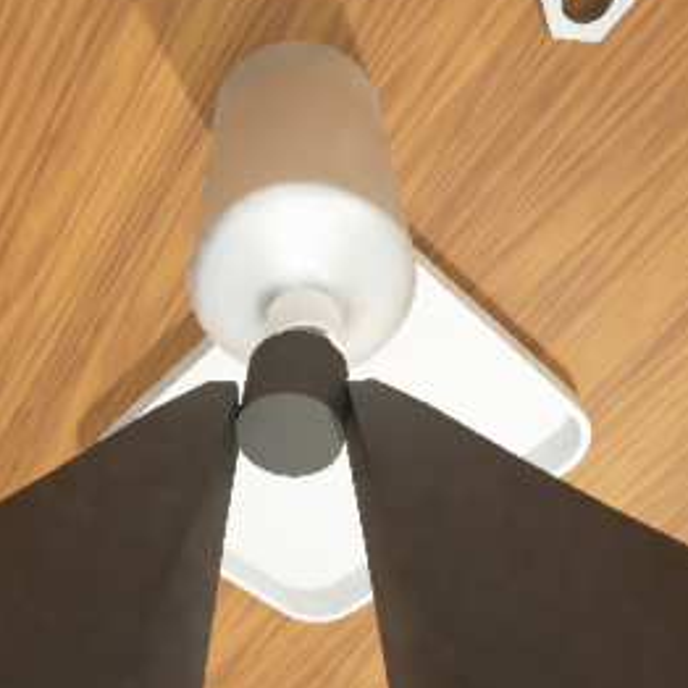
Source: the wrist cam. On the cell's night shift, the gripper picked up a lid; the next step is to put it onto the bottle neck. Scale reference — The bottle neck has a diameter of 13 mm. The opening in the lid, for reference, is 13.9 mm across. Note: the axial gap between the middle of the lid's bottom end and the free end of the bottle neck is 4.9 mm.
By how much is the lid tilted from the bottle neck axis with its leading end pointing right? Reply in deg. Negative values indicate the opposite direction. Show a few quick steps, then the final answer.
Leading end at (298, 371)
10 mm back along its center line: (293, 409)
If it were straight, that would be at (299, 409)
The difference has a component of 6.1 px left
At about 6.5 px/mm, that's 6.1 / 6.5 = 0.9 mm
Its tail end leans asin(0.9 / 10) = 5° that way, so its leading end points right
Final answer: 5

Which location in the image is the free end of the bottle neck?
(305, 355)

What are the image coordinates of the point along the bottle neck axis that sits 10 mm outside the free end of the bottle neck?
(306, 392)

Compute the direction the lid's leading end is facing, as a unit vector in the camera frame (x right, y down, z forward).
[0.09, -0.60, 0.80]

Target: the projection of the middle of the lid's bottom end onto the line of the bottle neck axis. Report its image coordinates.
(305, 373)

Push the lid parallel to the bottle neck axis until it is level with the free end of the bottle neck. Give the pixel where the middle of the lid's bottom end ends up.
(297, 353)

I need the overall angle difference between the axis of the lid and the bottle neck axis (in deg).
5
